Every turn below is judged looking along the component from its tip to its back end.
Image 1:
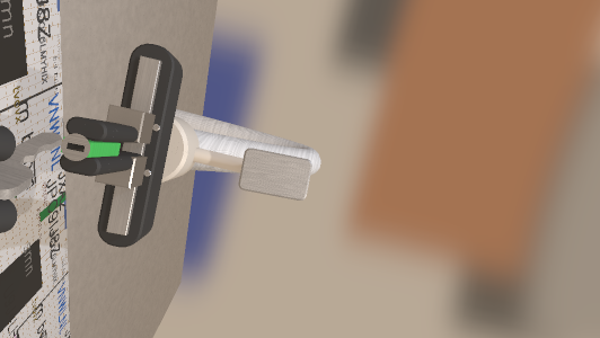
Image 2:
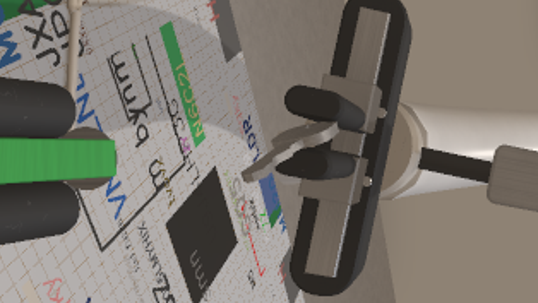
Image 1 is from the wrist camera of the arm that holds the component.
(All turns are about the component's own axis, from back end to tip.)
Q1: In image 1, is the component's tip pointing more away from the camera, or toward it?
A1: Away
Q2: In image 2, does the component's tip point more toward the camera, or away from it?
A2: Toward
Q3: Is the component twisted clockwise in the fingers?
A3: No
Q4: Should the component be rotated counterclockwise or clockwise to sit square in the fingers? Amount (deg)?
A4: Clockwise, 22°
